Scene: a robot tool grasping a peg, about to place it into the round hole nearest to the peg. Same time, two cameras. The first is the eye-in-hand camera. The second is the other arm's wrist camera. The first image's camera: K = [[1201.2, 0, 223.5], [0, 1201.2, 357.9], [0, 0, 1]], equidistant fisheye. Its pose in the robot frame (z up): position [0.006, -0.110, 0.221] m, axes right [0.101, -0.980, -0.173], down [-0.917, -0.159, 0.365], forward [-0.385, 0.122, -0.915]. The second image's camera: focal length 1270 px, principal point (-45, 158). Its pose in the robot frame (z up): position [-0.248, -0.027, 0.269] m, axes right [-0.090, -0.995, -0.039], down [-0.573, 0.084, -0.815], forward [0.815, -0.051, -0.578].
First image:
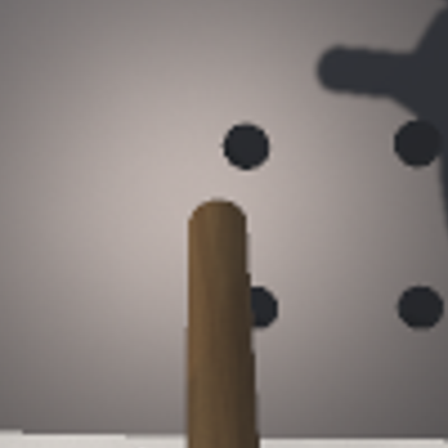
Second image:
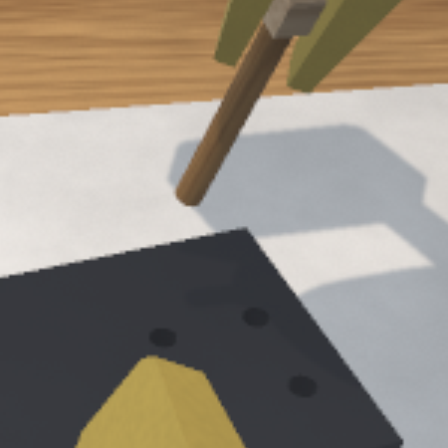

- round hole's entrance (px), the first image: (246, 146)
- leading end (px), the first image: (217, 224)
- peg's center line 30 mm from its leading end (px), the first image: (221, 405)
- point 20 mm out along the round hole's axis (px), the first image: (221, 178)
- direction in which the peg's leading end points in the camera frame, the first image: [-0.01, -0.62, 0.79]
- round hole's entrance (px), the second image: (163, 337)
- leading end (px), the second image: (188, 195)
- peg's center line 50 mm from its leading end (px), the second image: (275, 34)
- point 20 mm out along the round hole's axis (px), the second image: (167, 273)
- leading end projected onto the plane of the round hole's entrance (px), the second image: (176, 335)
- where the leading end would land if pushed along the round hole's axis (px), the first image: (270, 147)
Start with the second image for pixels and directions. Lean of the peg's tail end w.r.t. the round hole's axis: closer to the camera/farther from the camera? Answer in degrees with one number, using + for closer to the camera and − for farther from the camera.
12
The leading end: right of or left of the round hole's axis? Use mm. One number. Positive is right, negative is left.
3.2
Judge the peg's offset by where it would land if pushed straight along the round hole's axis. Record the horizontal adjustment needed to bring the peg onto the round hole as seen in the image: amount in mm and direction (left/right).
3.2 mm left
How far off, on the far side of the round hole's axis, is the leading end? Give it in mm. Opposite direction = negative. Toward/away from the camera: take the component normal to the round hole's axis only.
1.4
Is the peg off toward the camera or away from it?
away
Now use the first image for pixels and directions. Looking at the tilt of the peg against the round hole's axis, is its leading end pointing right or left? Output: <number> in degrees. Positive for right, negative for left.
-10
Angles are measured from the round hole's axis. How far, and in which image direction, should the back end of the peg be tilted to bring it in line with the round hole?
10° to the left
